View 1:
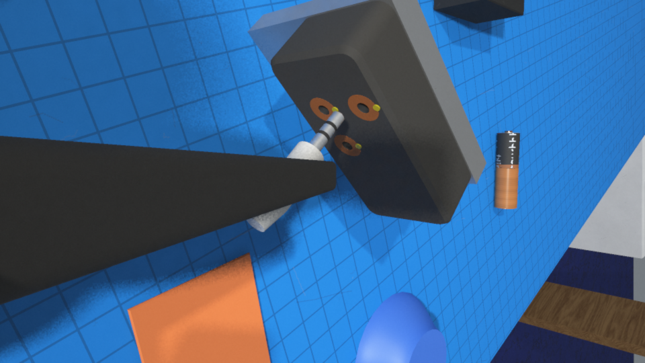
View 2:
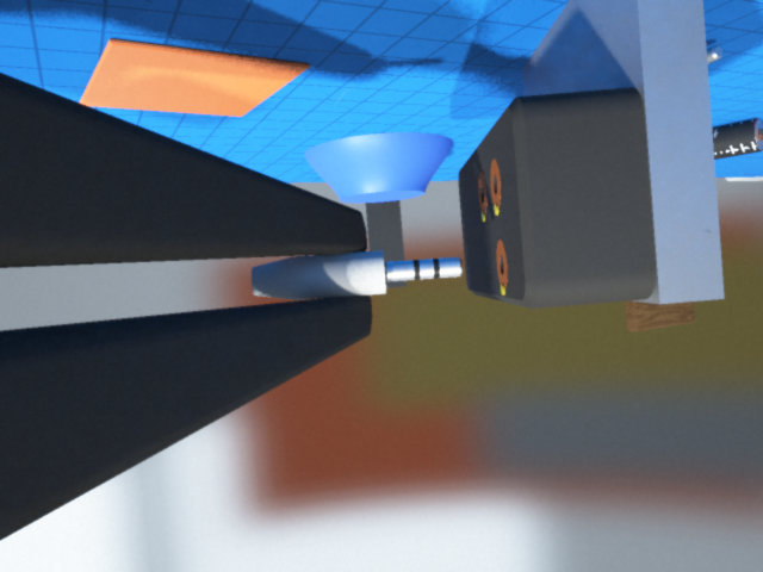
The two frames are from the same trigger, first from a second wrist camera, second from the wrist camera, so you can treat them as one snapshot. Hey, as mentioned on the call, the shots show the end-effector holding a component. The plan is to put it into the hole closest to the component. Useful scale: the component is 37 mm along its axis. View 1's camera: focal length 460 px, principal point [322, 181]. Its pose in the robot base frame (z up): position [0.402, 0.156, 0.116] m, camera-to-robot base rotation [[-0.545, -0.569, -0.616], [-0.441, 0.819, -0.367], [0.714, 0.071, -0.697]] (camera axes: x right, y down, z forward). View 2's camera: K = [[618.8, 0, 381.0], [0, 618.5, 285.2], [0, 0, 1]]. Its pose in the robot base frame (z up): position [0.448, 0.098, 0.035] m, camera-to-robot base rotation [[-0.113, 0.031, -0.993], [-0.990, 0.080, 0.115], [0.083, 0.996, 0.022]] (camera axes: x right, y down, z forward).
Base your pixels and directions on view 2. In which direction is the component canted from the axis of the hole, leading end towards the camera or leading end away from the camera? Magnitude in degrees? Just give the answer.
2 degrees away
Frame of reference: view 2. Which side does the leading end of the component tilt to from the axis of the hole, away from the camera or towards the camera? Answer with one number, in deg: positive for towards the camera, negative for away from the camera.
-2
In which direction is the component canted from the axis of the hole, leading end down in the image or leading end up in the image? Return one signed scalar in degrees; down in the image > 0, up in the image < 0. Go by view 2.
1
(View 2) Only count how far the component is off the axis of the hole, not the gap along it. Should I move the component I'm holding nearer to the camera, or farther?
I should move it farther.
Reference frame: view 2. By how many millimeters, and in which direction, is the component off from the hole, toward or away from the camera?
5.0 mm toward the camera
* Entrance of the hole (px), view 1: [363, 108]
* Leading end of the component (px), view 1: [339, 115]
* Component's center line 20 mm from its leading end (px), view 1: [297, 170]
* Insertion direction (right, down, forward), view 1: [0.50, -0.75, 0.43]
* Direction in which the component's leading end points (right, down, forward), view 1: [0.52, -0.73, 0.44]
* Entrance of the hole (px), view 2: [501, 264]
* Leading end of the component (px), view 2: [461, 266]
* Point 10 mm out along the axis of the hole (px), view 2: [448, 269]
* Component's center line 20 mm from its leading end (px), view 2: [350, 274]
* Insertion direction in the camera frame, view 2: [1.00, -0.08, 0.00]
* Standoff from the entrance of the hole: 8.1 mm
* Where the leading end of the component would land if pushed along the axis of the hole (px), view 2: [507, 262]
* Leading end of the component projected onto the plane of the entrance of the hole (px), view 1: [354, 94]
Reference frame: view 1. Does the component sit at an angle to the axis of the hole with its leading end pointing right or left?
Right
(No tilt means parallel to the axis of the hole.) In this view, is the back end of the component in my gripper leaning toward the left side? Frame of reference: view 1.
Yes
